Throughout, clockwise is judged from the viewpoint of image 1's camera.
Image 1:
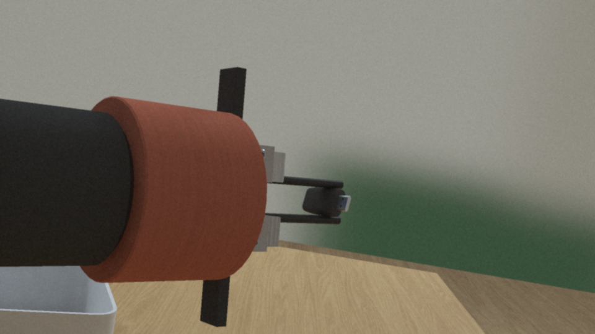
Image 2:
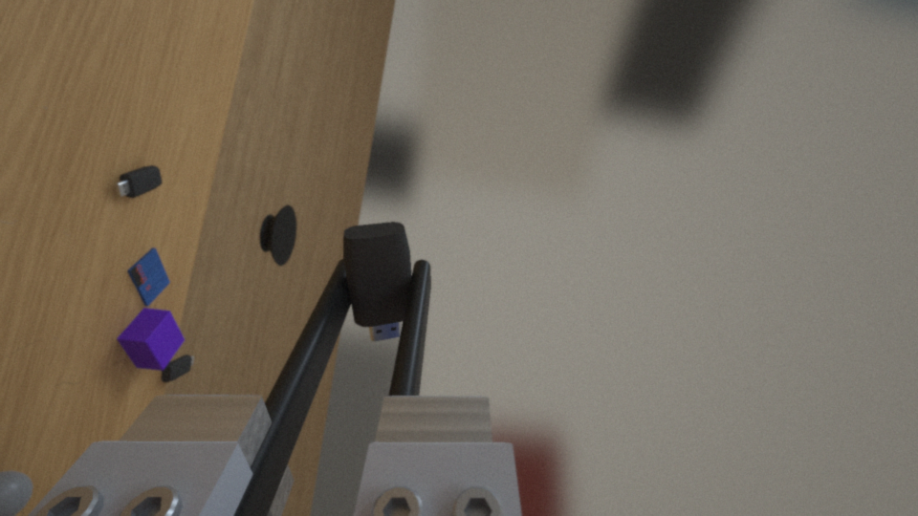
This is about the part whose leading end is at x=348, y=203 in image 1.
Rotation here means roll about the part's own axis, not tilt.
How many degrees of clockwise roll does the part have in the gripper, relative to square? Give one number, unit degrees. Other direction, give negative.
16
